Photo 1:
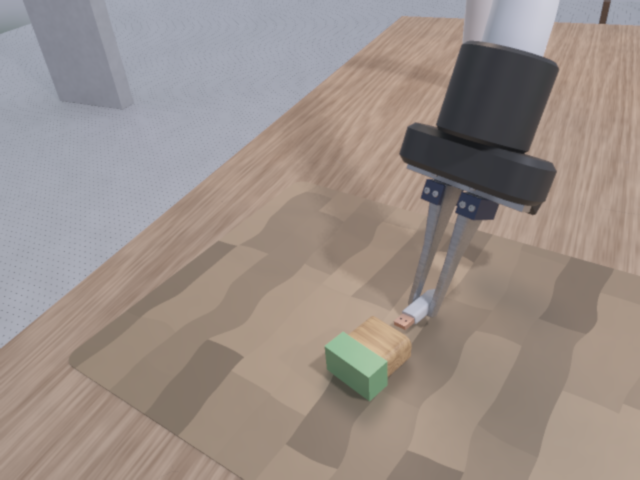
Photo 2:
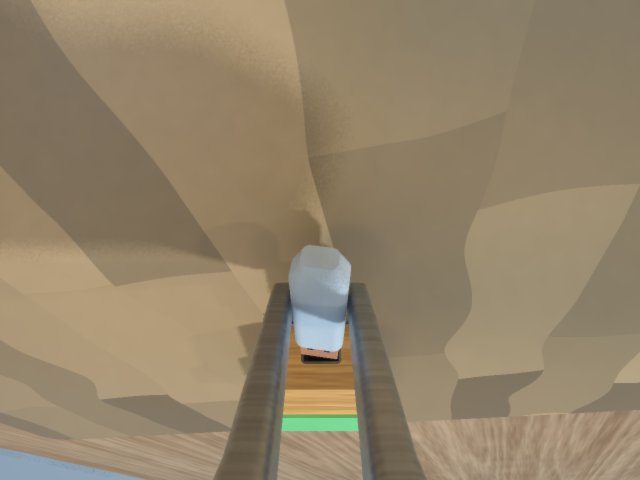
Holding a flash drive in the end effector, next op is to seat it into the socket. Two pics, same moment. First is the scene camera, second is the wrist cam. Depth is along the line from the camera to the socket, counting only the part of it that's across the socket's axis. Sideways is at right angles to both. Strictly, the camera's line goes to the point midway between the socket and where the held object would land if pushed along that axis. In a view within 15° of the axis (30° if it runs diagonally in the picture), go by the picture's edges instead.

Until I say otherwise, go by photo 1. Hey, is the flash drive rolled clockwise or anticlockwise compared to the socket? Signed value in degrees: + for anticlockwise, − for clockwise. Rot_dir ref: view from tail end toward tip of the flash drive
-9
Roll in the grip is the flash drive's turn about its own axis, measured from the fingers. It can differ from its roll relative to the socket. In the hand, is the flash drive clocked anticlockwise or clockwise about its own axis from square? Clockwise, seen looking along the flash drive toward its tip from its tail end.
clockwise
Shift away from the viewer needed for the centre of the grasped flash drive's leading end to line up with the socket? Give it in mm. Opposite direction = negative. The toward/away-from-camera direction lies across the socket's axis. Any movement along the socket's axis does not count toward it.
3
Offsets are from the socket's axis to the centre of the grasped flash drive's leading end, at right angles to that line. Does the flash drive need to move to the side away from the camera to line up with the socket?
Yes
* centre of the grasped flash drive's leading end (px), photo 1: [399, 325]
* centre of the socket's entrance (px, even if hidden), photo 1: [390, 336]
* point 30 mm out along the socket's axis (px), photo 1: [413, 317]
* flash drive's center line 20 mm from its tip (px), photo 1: [414, 312]
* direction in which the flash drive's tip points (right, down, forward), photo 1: [-0.72, 0.45, -0.53]
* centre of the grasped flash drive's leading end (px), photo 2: [319, 350]
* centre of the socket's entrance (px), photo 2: [321, 354]
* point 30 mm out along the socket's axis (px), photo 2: [321, 315]
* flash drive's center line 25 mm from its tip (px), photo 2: [319, 314]
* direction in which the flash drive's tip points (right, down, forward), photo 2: [0.00, 0.61, 0.79]
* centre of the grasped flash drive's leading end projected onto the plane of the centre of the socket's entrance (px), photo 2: [319, 364]
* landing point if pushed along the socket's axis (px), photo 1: [389, 333]
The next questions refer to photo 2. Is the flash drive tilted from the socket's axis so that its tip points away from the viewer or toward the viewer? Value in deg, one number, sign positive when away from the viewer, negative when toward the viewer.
0
